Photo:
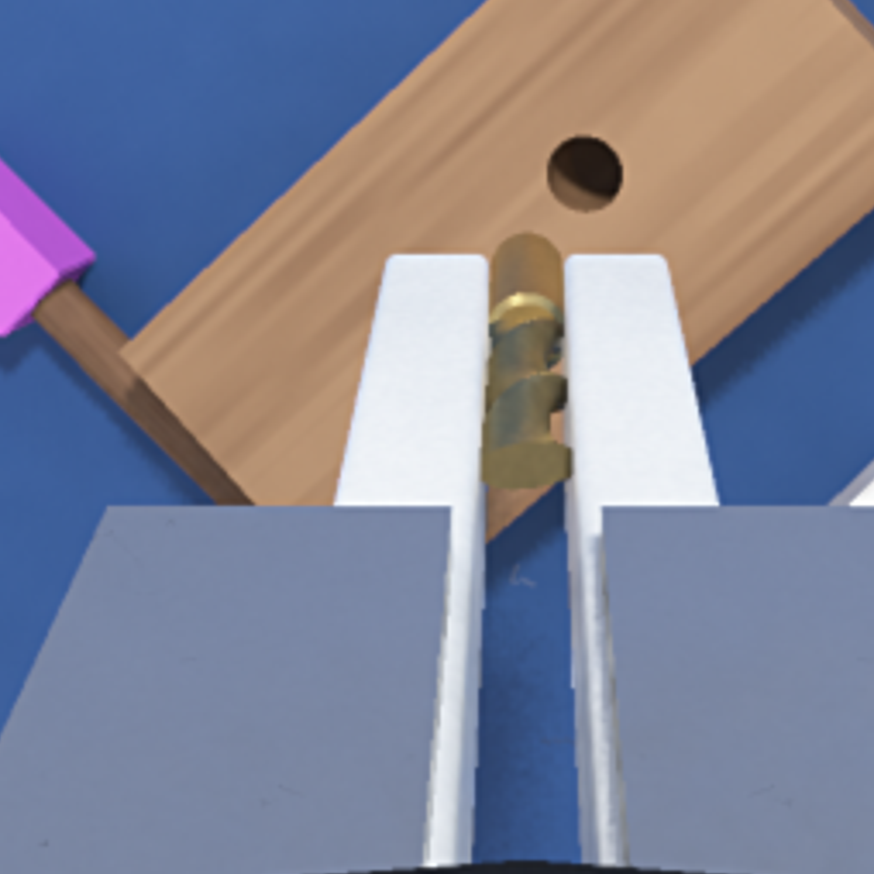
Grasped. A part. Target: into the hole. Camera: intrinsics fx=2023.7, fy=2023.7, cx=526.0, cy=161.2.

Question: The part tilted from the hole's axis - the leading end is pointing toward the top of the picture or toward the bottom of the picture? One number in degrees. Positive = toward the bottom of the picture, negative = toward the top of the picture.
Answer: 0
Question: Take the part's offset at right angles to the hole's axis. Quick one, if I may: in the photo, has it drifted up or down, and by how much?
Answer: Down, 3.6 mm
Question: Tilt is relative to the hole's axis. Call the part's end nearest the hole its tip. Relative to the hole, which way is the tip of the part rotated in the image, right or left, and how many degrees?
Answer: Left, 11 degrees
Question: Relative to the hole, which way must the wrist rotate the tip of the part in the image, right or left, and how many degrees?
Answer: Right, 11 degrees
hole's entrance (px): (584, 174)
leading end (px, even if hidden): (526, 266)
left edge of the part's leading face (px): (498, 266)
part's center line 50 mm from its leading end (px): (527, 402)
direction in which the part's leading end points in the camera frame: [0.00, -0.14, 0.99]
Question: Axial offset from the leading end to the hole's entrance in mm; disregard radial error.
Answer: Can't tell exactly when looking along the axis: probably 27 to 51 mm. A side view would settle it.
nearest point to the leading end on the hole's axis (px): (522, 229)
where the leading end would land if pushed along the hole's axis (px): (588, 205)
